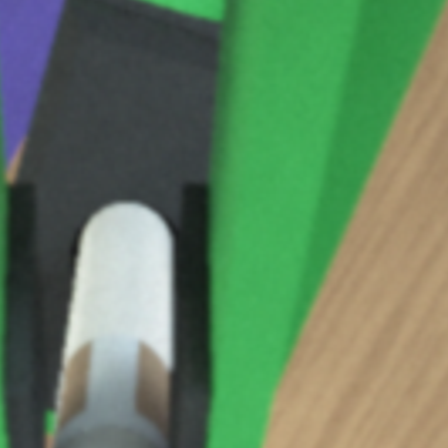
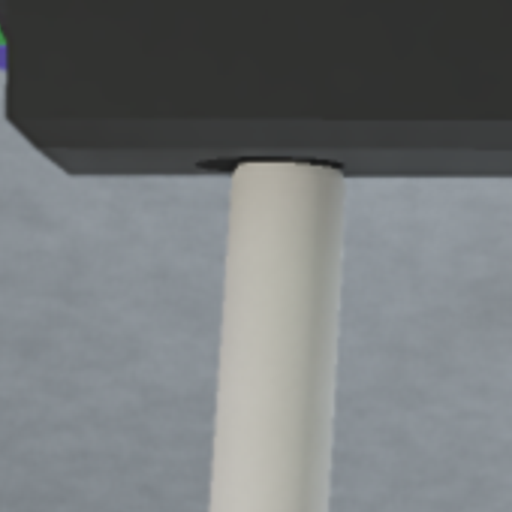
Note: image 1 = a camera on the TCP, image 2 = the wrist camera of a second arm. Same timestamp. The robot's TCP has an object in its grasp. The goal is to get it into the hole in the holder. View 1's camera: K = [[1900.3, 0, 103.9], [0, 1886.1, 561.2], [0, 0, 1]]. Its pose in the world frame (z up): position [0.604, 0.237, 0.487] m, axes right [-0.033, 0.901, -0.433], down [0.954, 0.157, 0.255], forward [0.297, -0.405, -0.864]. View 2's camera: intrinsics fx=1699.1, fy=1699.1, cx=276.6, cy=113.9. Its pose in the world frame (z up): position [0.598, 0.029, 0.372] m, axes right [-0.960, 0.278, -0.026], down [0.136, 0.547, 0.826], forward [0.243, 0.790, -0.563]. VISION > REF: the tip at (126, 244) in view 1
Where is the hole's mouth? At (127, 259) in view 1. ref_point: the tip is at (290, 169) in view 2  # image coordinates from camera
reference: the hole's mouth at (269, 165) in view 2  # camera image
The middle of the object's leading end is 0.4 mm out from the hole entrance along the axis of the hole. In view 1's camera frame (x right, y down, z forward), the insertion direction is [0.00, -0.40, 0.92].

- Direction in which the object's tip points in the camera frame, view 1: [0.03, -0.44, 0.90]
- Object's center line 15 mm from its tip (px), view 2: (279, 345)
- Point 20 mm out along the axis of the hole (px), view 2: (268, 400)
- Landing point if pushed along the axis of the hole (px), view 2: (290, 164)
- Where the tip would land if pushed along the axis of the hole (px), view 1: (126, 243)
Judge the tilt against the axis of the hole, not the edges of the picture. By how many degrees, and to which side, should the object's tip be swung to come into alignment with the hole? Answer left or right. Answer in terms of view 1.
1.6 degrees, left
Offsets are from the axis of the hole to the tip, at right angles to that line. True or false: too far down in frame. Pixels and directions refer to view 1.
False
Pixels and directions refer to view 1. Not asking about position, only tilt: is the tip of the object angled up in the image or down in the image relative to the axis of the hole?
Up
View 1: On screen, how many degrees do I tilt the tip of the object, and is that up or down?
3.0°, down
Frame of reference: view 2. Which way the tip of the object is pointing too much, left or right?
It points too much to the right.
